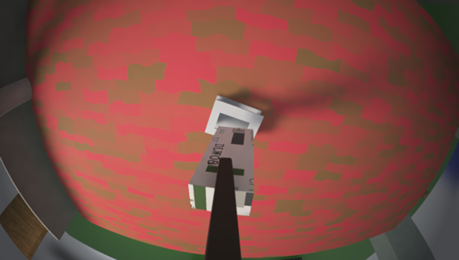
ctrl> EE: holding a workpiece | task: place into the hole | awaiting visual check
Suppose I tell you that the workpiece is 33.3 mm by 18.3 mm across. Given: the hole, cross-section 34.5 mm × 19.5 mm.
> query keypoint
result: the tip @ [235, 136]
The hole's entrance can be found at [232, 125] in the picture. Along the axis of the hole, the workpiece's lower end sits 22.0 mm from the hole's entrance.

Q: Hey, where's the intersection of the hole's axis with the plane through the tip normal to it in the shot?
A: [231, 135]
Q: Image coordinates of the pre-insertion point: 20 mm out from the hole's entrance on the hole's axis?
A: [231, 134]
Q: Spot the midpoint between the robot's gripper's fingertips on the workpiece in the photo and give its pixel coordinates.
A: [224, 175]
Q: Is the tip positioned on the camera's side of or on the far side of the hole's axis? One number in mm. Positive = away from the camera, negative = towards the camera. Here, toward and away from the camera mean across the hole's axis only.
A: +1
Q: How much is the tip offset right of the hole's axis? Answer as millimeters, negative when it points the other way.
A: +3
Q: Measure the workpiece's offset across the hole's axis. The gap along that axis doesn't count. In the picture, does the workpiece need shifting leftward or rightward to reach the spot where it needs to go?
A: It needs shifting leftward.
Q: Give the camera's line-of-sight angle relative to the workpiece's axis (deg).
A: 24
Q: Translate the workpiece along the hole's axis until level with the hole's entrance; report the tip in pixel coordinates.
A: [235, 126]
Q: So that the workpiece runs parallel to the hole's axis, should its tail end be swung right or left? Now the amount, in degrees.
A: 5° right
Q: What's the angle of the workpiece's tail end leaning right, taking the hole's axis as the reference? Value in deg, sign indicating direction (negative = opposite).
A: -5
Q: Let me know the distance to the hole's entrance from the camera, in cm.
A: 18.5 cm
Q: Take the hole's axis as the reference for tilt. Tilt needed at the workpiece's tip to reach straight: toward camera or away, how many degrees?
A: Toward, 5°
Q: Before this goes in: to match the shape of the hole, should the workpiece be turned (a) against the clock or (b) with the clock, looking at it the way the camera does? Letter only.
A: b
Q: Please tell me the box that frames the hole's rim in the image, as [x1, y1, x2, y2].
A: [214, 112, 250, 138]
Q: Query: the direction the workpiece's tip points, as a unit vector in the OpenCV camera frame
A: [0.12, -0.36, 0.93]
